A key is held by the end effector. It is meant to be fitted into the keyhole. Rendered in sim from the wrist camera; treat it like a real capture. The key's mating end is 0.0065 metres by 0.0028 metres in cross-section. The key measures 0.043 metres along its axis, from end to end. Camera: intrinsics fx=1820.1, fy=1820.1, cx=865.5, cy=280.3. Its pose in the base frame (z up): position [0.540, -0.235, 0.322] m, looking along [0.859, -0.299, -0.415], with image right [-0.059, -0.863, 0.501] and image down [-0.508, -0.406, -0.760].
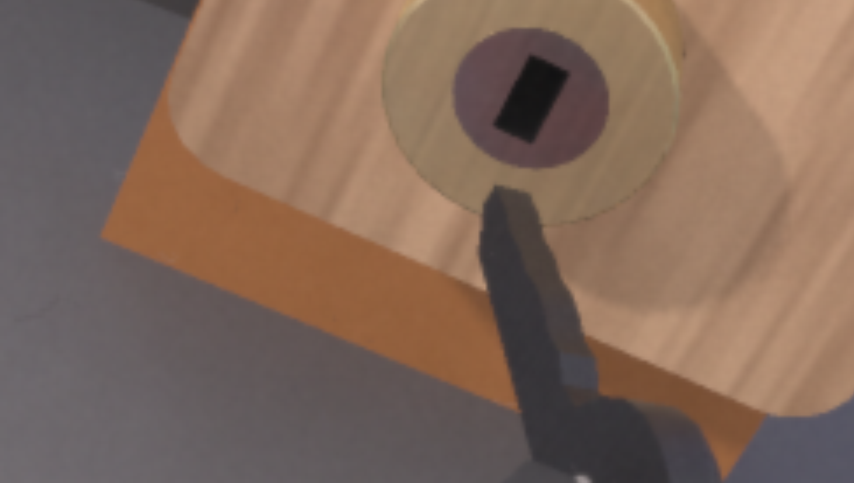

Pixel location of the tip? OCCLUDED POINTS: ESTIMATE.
x=506, y=198

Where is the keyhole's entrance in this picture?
x=531, y=99

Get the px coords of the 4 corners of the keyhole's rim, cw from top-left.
x=530, y=52, x=571, y=72, x=532, y=144, x=491, y=126

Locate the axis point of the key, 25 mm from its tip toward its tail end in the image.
x=581, y=459

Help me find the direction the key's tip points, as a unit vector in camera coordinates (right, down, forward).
[-0.32, -0.70, 0.64]

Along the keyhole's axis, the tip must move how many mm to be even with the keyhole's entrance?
15.7 mm

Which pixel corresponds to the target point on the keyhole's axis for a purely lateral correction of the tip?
x=509, y=190

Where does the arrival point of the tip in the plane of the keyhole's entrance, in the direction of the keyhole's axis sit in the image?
x=528, y=106

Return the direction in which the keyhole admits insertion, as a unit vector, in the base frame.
[1.00, 0.00, 0.00]

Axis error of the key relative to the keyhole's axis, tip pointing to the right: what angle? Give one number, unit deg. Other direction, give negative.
-19.6

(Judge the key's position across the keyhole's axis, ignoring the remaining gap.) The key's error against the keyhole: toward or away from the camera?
Away

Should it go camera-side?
Yes.

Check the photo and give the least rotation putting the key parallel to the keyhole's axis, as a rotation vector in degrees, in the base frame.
[0, 6, -22]

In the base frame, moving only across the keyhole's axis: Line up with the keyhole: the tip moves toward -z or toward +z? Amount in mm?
+z, 0.7 mm

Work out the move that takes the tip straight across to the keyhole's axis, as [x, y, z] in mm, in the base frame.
[0.0, 0.0, 0.7]

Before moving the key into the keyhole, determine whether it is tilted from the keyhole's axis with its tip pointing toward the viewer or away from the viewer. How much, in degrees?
toward, 11.5 degrees

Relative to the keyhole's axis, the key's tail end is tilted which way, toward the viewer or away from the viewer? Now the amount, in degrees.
away, 11.5 degrees
